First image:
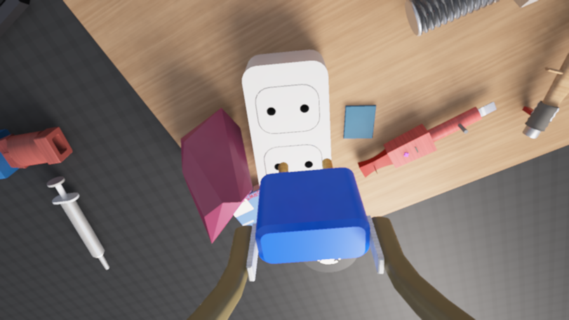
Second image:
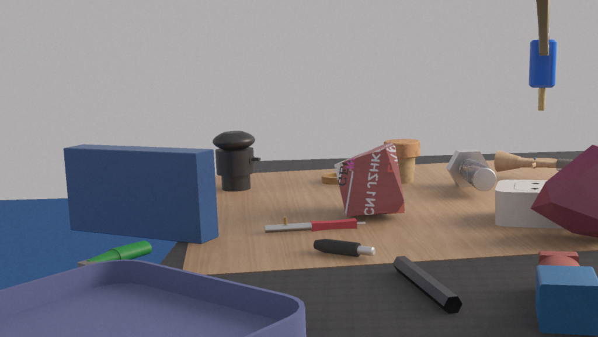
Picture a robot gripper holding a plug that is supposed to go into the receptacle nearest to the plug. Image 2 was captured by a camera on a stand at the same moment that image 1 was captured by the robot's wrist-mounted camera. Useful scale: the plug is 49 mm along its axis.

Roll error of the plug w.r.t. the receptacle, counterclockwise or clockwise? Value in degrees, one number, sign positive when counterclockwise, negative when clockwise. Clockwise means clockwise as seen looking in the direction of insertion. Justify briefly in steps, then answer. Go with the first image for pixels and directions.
Across its tip, its midline runs from (278, 165) to (331, 161)
Matched to the receptacle, that would run from (278, 165) to (331, 161)
So it's rolled about 0°
So: 0
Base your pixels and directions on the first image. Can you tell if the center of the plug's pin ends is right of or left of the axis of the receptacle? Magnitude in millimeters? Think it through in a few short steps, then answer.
Tip at (305, 163), receptacle at (287, 109)
Gap along the axis ≈ 53.4 mm
Pushed straight in, it lands at (301, 114)
Its miss has a component of 13.6 px right
Scale that way ≈ 1.75 px/mm
Offset = 13.6 / 1.75 = 7.8 mm
So: 7.8 mm right
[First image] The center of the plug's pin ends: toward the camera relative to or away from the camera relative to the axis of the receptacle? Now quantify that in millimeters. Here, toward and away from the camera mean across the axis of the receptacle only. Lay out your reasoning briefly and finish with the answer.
The first image: tip at (305, 163), receptacle at (287, 109)
The second image: tip at (541, 109), receptacle at (535, 186)
Let g be the gap along the axis, d the offset away from the first image's camera, and s the offset to the right in the first image
s ≈ 7.7 mm
In the first image it looks 23.2 mm out along the axis: 0.39 g + 0.92 d - 0.05 s = 23.2
In the second image it looks 53.9 mm out along the axis: 0.98 g - 0.02 d + 0.19 s = 53.9
Solving: g = 53.6 mm, d = 2.9 mm
So: 2.9 mm away
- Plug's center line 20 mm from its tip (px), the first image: (307, 191)
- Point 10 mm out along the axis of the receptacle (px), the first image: (287, 117)
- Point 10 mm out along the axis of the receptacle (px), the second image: (535, 172)
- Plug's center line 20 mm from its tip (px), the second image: (542, 80)
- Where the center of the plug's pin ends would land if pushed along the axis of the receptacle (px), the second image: (540, 184)
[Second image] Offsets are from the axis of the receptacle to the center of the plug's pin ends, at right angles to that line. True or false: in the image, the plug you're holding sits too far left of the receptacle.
False
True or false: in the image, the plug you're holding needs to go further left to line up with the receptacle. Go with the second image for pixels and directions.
True
